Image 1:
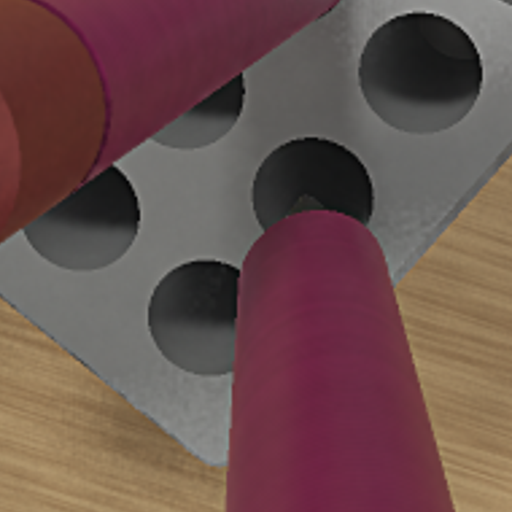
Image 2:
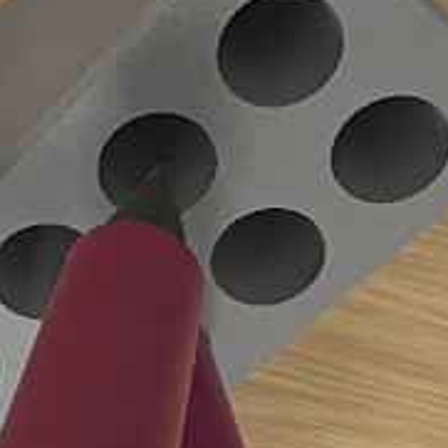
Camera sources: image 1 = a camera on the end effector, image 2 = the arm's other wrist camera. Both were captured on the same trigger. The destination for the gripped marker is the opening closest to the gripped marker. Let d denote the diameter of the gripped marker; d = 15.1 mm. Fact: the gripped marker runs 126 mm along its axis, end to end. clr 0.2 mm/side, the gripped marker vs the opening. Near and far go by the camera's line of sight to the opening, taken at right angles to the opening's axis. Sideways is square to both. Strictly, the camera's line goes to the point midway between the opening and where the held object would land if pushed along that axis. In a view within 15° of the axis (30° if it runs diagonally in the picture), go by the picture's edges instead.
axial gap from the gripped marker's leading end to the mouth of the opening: 0.4 mm
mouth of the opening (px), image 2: (157, 167)
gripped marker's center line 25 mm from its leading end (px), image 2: (136, 270)
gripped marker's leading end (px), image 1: (305, 200)
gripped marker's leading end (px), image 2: (164, 166)
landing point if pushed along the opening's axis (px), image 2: (163, 165)
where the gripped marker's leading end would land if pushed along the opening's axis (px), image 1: (306, 199)
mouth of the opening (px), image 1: (312, 197)
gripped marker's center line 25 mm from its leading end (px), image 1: (313, 273)
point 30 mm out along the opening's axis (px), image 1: (237, 295)
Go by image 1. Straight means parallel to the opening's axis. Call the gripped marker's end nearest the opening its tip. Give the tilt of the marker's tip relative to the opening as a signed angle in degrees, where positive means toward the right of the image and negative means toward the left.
-16°
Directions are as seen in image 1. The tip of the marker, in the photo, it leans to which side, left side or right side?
left
